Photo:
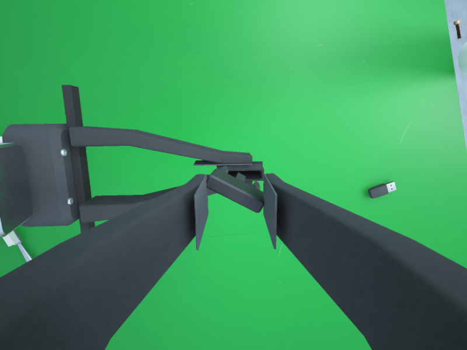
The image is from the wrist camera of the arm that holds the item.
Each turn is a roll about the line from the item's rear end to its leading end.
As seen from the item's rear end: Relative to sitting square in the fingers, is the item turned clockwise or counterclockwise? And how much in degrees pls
clockwise, 27°
